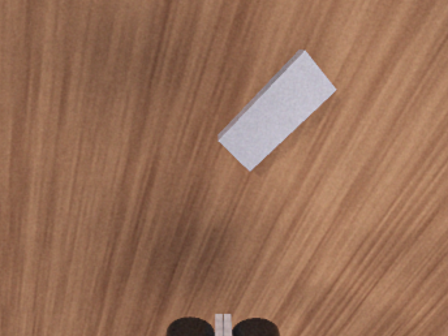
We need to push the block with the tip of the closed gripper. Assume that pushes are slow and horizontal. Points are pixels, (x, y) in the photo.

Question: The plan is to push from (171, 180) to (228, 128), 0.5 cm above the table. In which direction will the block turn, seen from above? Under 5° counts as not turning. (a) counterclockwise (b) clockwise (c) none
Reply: b
